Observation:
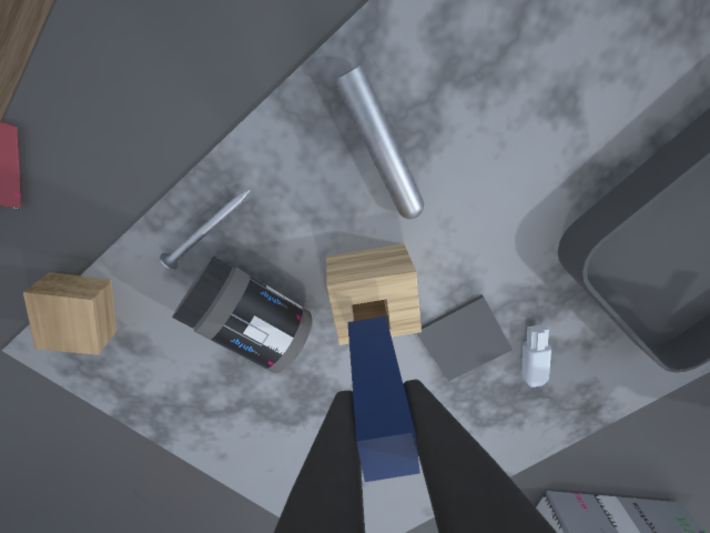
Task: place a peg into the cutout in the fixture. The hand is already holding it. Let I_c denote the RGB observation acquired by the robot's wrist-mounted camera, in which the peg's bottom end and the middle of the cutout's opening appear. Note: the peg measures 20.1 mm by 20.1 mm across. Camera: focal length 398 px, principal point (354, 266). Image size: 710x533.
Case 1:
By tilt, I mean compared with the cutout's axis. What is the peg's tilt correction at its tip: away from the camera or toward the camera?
The tip needs 4° toward the camera.
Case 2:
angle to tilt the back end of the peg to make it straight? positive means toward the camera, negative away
-4°
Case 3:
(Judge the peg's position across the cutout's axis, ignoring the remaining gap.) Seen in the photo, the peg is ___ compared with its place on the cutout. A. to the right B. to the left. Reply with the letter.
B
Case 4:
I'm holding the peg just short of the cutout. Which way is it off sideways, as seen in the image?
Left.
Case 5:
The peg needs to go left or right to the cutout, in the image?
Right
